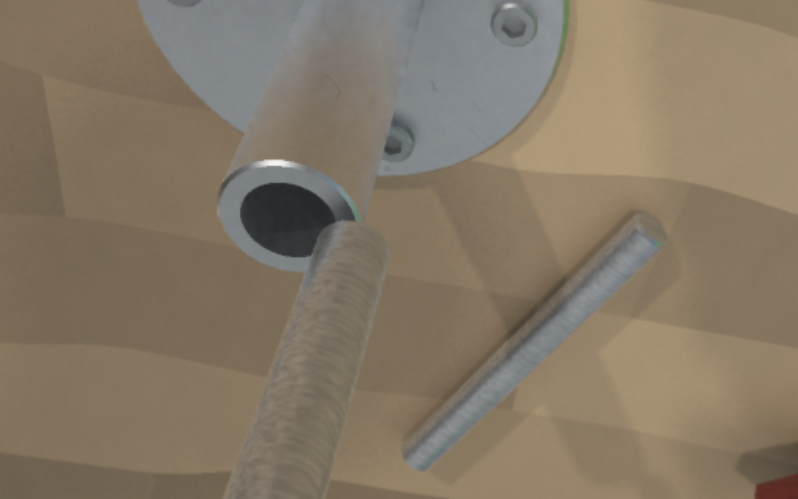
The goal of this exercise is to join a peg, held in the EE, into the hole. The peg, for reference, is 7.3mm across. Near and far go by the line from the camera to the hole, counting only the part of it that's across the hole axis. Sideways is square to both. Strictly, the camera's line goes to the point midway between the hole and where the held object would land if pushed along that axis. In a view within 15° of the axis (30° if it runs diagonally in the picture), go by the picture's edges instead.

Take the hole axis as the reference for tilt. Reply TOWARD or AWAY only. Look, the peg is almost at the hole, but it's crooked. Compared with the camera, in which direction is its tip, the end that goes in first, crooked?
AWAY
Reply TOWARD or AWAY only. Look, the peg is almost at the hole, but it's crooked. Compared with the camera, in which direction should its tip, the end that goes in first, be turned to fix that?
TOWARD
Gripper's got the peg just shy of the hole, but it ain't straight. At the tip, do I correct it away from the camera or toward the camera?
Toward
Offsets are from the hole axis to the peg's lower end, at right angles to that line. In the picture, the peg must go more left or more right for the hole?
More left
